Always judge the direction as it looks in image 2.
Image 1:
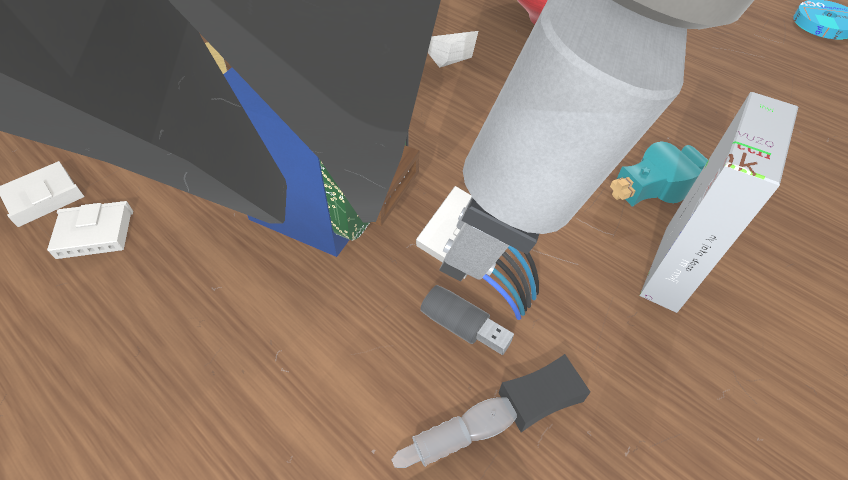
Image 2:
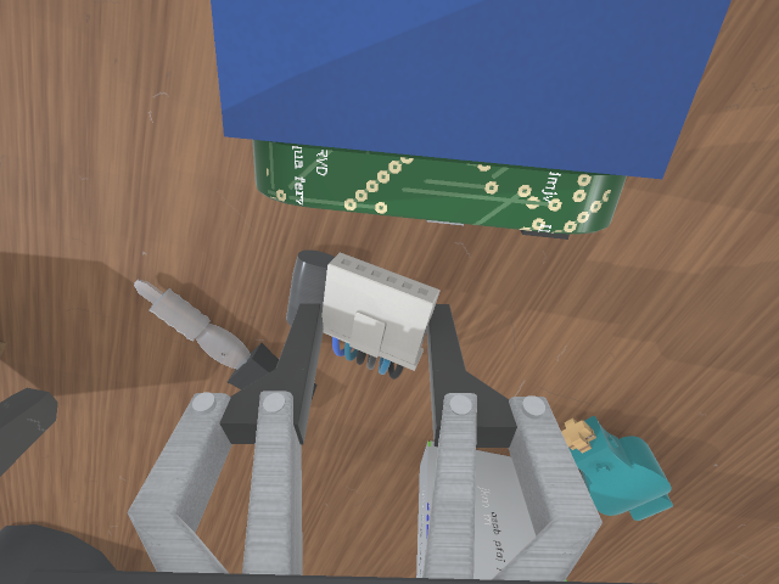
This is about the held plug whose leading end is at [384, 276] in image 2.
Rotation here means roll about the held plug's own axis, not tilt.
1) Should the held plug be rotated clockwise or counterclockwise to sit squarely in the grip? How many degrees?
Counterclockwise, 20°
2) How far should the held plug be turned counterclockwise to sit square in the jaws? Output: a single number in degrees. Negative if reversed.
20
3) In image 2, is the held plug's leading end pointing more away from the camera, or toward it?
Toward
